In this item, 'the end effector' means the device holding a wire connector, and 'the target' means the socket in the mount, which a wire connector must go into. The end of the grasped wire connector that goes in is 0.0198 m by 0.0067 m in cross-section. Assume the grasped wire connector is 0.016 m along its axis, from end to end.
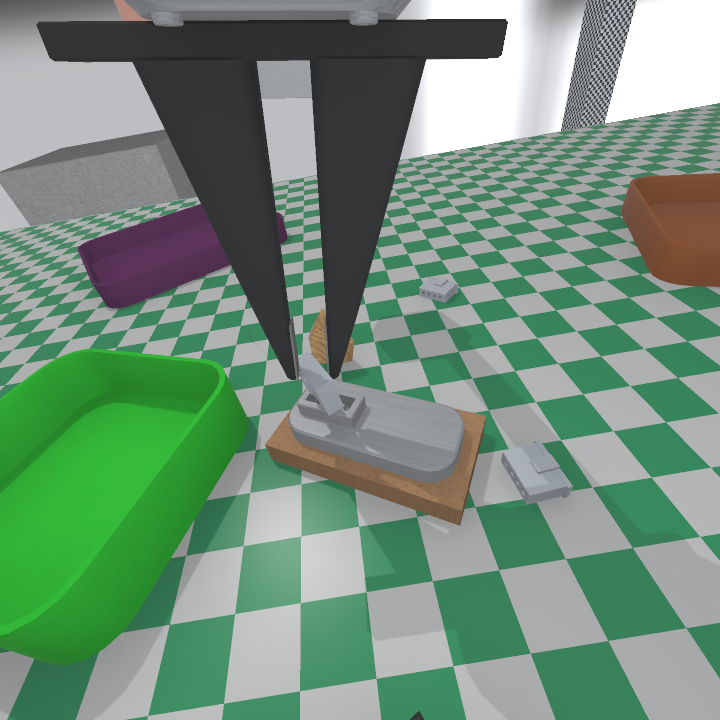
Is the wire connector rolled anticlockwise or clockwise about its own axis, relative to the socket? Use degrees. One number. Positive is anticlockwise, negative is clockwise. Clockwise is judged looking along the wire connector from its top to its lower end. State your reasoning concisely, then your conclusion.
Across its lower end, its midline runs from [318, 401] to [332, 392]
Matched to the socket, that would run from [321, 403] to [329, 390]
So it's rolled about 35° clockwise
So: -35
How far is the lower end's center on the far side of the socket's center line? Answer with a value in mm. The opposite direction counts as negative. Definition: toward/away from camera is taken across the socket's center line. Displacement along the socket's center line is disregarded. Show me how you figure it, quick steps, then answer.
Lower end at [325, 396], socket at [330, 399]
Gap along the axis ≈ 6.4 mm
Pushed straight in, it lands at [328, 407]
Its miss has a component of 7.8 px nearer to the camera
Scale that way ≈ 1.73 px/mm
Offset = 7.8 / 1.73 = 4.5 mm
So: -4.5
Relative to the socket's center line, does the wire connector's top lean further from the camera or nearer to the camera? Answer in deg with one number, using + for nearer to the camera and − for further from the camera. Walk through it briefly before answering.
If it were straight, the wire connector would be seen about 46° from end-on
It's seen about 46° from end-on
Its top leans 46 - 46 = 0°
So: 0
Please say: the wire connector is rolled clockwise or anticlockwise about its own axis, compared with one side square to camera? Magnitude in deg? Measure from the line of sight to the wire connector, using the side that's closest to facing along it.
anticlockwise, 8°
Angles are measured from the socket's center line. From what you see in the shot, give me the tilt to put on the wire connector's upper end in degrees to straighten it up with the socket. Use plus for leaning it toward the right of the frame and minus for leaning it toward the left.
8°
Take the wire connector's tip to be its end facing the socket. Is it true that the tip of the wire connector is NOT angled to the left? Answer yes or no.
yes
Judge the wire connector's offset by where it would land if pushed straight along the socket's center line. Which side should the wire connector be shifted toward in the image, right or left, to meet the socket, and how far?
Right, 1.5 mm
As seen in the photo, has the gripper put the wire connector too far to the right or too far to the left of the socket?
It has put it too far to the left.
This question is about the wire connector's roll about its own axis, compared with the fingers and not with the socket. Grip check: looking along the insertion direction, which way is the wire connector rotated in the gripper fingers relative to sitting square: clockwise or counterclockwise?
Counterclockwise
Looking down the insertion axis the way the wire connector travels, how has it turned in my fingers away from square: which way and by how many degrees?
Counterclockwise, 28 degrees
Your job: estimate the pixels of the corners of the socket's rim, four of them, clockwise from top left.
[313, 388], [355, 398], [348, 411], [304, 399]
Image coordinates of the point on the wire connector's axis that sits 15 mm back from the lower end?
[312, 370]
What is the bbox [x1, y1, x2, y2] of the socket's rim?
[304, 388, 355, 411]
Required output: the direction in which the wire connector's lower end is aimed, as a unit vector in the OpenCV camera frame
[0.27, 0.70, 0.66]
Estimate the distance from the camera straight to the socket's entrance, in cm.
15.5 cm
